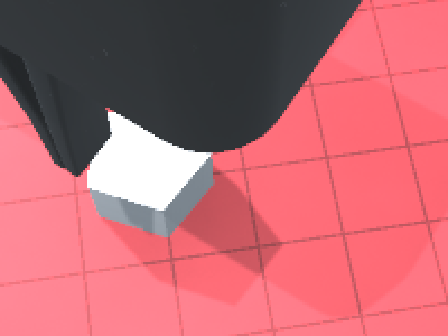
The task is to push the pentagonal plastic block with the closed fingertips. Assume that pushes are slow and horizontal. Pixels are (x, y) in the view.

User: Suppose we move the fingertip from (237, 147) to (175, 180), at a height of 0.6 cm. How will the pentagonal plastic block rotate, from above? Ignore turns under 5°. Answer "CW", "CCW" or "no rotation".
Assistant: CW
